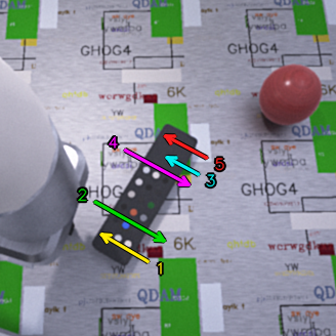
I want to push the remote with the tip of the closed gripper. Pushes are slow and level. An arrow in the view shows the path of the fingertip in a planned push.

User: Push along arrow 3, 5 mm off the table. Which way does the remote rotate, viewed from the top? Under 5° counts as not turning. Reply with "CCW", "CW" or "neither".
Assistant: CCW

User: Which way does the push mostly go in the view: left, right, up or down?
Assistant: left

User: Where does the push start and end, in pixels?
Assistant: From (198, 174) to (167, 157)
